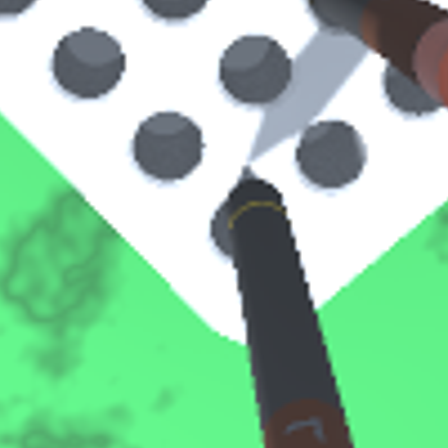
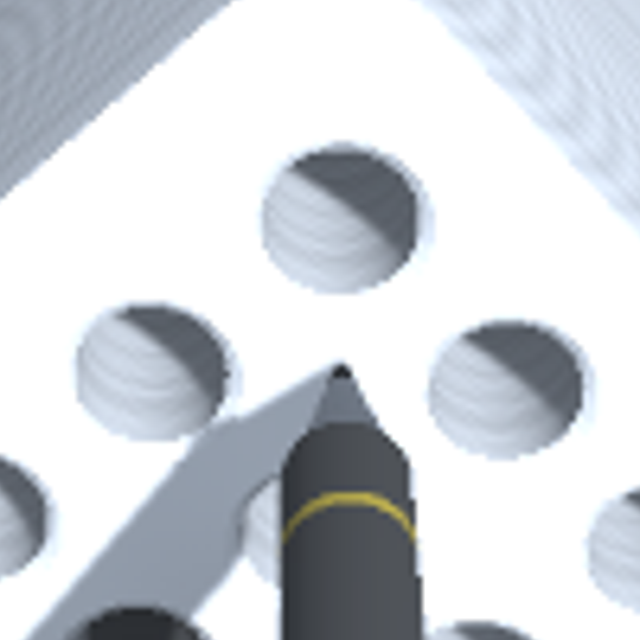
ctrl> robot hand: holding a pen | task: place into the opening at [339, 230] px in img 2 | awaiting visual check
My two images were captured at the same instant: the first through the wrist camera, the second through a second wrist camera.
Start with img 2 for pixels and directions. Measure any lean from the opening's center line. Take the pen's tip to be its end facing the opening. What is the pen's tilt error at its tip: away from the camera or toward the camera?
The tip is off by 5.7° away from the camera.

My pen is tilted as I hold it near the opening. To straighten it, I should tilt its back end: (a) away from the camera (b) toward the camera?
a

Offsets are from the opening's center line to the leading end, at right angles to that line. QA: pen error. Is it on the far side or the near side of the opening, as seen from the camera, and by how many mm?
Far side, 9.5 mm

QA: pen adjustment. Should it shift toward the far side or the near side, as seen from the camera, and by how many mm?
Near side, 9.5 mm
